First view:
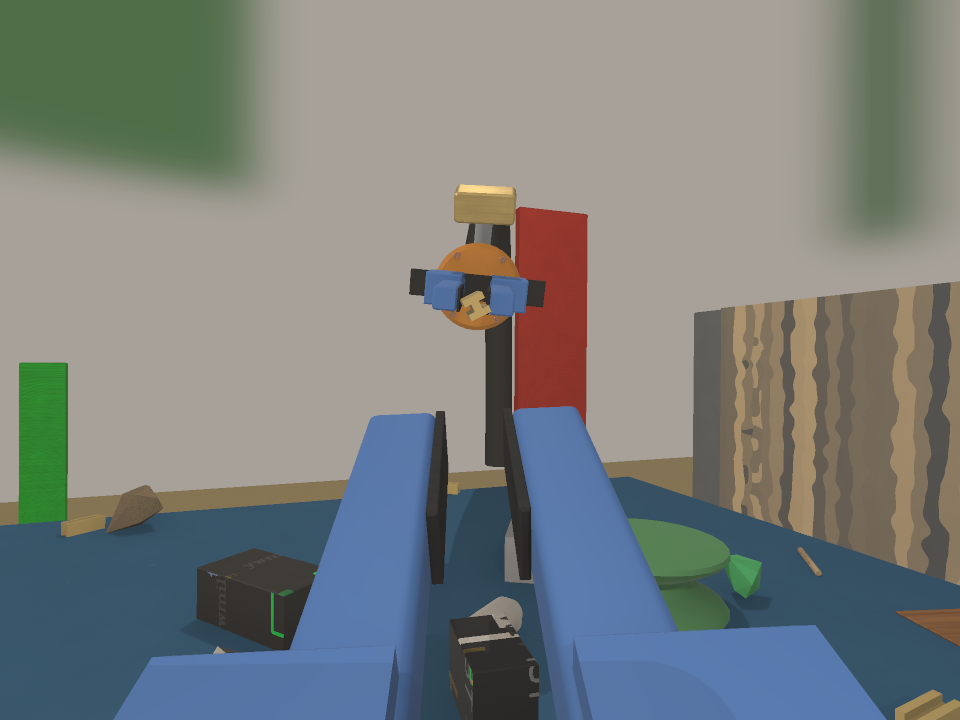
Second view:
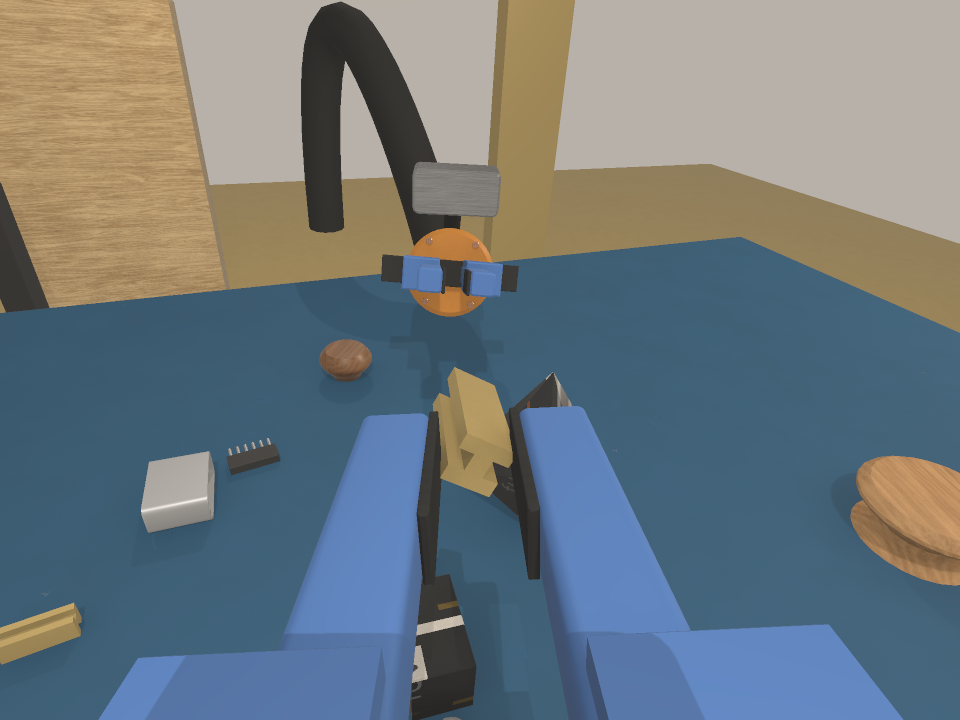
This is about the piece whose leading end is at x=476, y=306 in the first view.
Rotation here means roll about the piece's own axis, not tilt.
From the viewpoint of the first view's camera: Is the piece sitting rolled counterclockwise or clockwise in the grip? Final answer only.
counterclockwise

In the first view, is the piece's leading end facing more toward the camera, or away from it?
toward

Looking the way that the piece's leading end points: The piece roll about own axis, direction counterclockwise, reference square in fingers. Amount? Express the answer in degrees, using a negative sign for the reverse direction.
-32

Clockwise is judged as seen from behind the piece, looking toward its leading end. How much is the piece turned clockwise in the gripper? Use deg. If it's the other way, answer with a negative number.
32

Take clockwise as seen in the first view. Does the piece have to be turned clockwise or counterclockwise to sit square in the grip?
clockwise
